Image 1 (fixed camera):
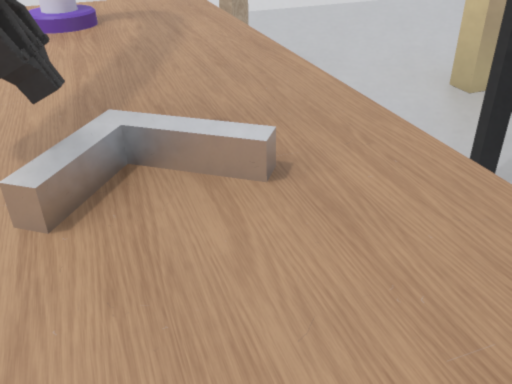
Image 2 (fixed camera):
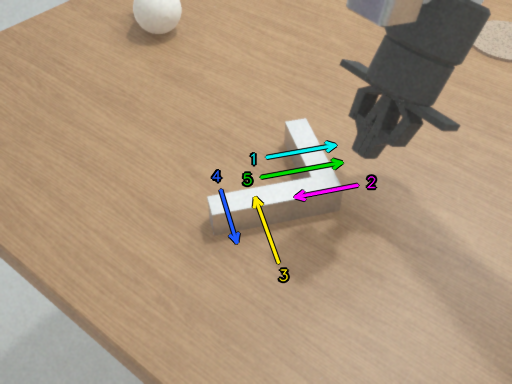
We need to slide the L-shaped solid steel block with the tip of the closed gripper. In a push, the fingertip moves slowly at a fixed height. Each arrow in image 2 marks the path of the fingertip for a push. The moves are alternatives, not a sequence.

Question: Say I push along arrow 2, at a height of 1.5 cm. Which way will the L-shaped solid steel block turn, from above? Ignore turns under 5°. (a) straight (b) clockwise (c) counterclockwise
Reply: b

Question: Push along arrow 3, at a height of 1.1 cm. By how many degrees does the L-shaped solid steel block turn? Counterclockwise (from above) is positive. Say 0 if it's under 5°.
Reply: -35

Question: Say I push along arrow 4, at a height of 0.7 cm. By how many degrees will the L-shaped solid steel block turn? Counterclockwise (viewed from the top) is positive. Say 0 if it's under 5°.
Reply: 40
